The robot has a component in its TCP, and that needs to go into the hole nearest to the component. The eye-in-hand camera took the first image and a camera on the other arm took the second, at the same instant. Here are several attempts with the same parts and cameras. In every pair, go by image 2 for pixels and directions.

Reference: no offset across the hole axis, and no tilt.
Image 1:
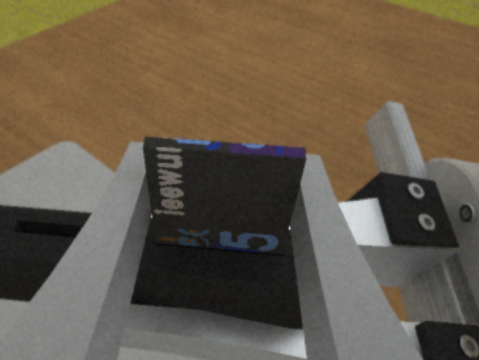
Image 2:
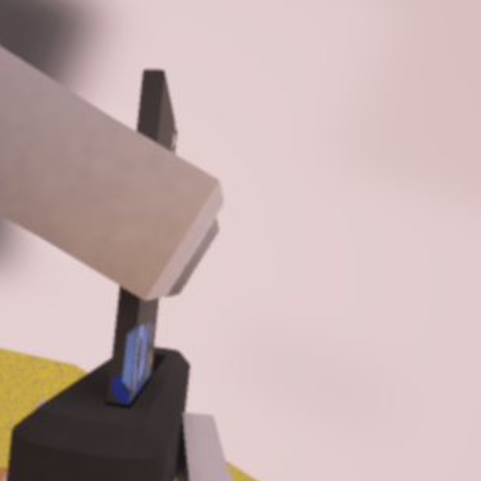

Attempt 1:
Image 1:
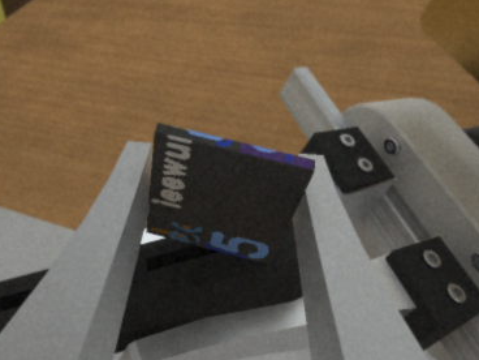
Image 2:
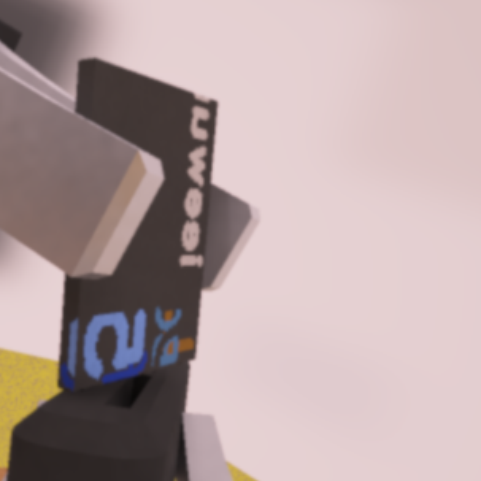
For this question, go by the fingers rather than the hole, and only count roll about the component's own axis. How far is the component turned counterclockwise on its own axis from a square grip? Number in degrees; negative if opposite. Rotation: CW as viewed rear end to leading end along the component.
-6.9
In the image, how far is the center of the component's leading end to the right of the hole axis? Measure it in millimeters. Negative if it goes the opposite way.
0
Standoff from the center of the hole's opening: 2 mm
